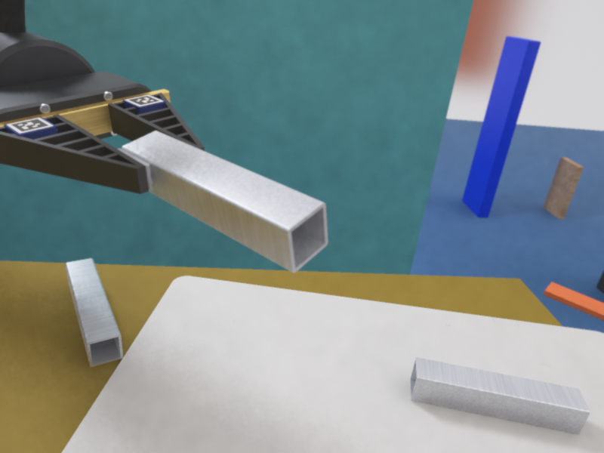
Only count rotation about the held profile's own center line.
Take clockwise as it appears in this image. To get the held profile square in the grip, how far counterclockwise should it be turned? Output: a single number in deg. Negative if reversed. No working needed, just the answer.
-10
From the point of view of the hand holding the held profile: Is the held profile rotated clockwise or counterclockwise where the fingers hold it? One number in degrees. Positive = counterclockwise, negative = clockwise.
-10
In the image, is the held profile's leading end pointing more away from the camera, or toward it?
Toward
